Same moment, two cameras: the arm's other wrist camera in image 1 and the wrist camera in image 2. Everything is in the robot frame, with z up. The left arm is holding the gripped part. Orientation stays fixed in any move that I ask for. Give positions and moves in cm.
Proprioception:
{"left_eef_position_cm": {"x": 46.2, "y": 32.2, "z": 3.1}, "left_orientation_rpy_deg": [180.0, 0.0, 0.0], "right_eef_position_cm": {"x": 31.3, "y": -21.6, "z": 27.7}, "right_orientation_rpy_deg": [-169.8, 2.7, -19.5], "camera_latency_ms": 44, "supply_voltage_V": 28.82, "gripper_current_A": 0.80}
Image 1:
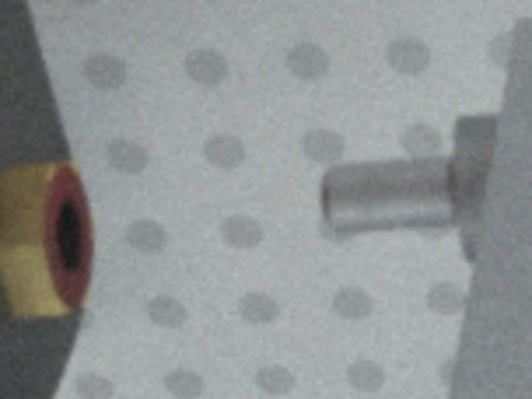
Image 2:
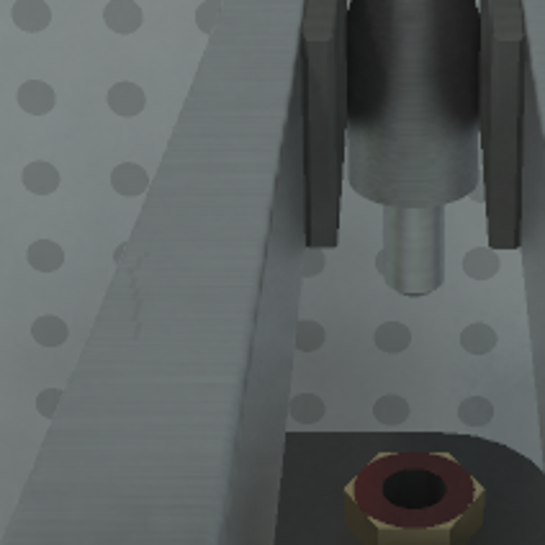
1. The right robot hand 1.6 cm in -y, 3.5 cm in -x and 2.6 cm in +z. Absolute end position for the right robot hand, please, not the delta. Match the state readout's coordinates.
{"x": 27.8, "y": -23.2, "z": 30.3}
